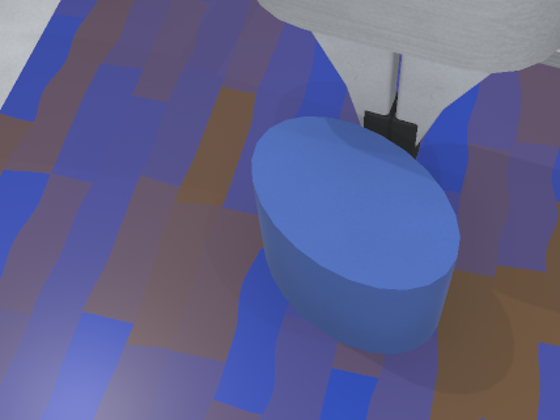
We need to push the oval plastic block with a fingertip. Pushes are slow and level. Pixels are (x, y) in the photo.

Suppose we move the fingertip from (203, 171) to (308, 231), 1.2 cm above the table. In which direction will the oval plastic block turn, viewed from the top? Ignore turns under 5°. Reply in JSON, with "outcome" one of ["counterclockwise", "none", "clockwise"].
{"outcome": "none"}
